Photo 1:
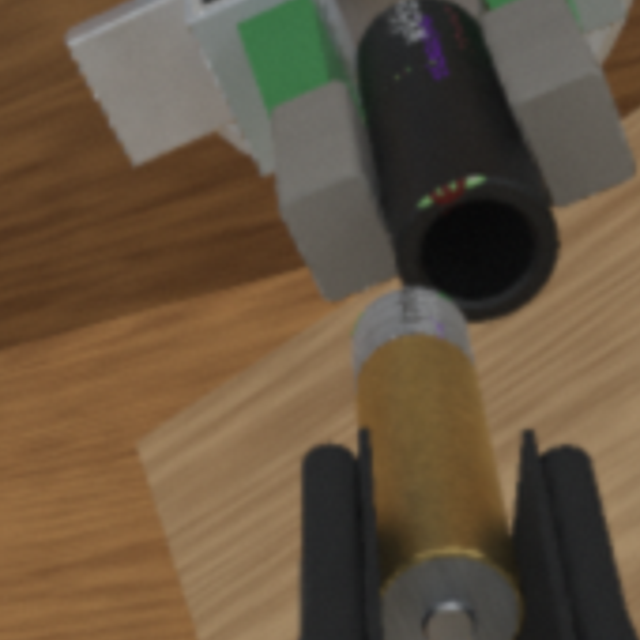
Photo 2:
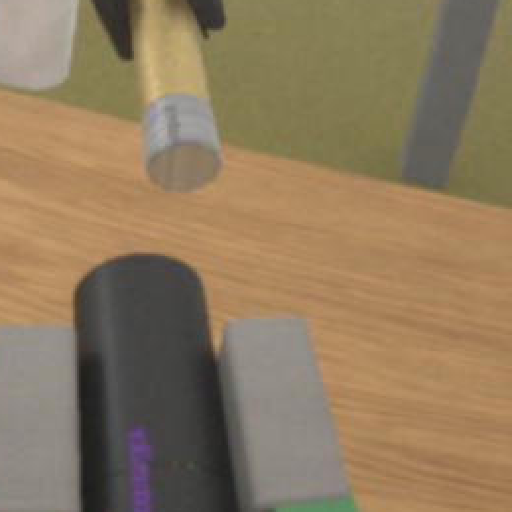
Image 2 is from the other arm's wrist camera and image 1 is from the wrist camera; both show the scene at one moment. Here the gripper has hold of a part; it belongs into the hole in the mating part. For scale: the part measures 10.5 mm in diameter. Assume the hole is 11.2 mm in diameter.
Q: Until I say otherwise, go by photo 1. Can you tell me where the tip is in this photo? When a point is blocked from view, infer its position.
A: (409, 340)
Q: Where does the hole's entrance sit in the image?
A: (478, 254)
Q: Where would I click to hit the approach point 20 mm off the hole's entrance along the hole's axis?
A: (509, 360)
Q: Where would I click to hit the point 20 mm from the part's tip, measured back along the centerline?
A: (424, 447)
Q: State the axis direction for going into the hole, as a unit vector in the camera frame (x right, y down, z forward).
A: [-0.04, -0.59, 0.81]
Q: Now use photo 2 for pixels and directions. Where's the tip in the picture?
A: (184, 169)
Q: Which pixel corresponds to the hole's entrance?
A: (138, 296)
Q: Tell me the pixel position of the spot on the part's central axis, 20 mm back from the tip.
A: (170, 75)
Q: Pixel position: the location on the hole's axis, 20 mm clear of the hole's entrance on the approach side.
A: (127, 191)
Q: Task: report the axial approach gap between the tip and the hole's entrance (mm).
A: 19
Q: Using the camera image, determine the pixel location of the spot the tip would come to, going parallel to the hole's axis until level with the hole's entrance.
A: (202, 266)
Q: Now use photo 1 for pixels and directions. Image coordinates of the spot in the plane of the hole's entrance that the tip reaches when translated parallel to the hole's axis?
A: (389, 241)
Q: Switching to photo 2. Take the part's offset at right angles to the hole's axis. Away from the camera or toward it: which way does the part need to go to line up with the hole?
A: away
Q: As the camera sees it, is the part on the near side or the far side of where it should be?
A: the near side
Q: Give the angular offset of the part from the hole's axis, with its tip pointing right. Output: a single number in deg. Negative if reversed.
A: -1
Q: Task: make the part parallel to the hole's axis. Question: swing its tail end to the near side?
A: No
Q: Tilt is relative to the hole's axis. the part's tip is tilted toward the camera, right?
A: no
